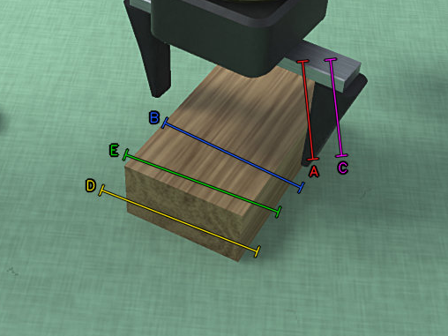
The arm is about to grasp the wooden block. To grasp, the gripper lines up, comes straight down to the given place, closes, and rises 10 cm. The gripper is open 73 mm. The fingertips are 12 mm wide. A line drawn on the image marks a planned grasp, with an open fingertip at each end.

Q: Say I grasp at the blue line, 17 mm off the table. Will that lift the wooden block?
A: Yes
